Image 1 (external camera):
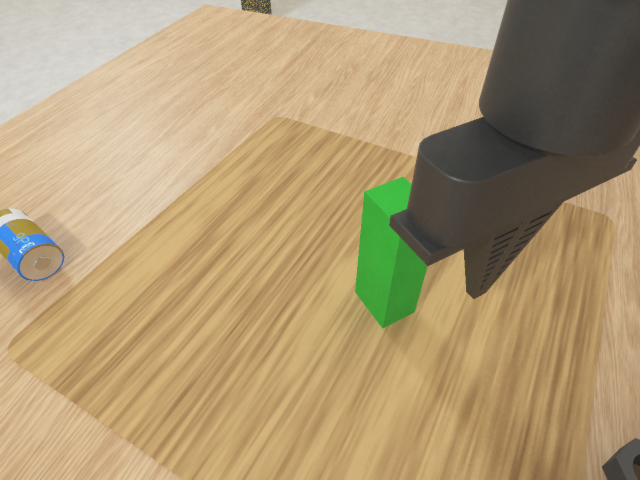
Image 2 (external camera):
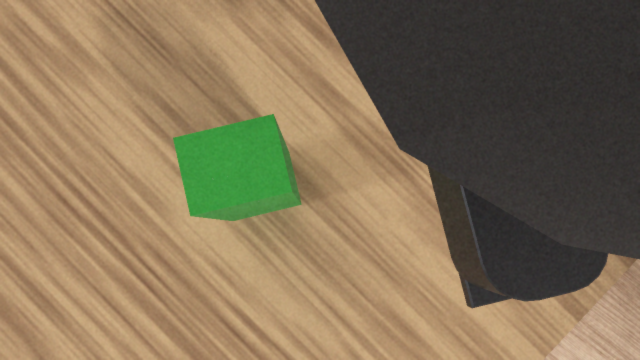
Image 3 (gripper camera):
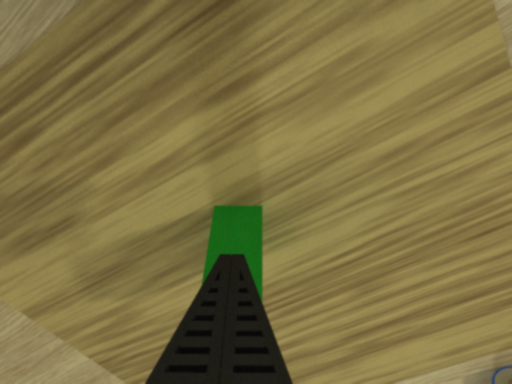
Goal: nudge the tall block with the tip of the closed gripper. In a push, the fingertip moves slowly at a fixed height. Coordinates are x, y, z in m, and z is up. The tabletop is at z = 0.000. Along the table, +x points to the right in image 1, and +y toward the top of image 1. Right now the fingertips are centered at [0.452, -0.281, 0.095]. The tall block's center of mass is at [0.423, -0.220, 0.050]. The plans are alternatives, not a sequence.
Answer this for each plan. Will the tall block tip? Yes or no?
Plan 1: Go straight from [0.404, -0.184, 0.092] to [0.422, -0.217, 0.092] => Yes
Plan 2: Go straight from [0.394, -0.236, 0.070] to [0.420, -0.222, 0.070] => Yes
